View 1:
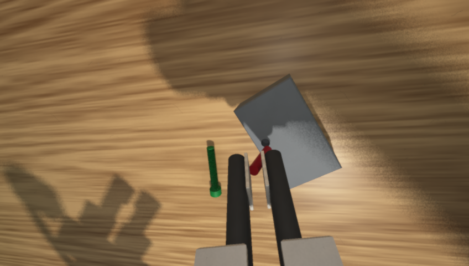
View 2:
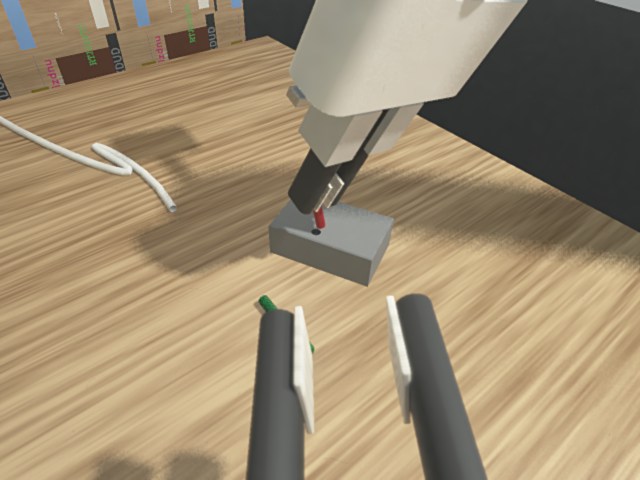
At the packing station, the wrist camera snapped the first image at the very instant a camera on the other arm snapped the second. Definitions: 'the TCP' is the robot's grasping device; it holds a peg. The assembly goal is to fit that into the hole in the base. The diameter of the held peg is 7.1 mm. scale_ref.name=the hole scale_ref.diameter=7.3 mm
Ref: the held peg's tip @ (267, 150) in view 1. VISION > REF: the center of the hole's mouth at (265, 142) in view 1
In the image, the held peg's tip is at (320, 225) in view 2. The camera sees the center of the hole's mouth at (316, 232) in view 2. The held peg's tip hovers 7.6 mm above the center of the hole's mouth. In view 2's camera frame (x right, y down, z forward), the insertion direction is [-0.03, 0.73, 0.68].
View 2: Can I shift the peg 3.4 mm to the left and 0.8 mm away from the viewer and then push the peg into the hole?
No. Swing the peg's tail end 10° to the right and 5° away from the viewer, pivoting on its tip. Then make that move, and push it straight in.
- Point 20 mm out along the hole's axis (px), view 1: (263, 153)
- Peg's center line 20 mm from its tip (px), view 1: (260, 161)
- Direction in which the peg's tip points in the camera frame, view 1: [0.37, -0.27, 0.89]
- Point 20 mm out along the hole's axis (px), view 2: (316, 211)
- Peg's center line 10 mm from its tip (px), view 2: (318, 215)
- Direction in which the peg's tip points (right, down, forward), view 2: [0.15, 0.66, 0.74]
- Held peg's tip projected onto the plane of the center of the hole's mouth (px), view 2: (320, 232)
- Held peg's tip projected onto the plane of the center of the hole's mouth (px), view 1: (268, 146)

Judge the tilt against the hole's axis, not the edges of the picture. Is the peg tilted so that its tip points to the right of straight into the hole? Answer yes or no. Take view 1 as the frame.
yes
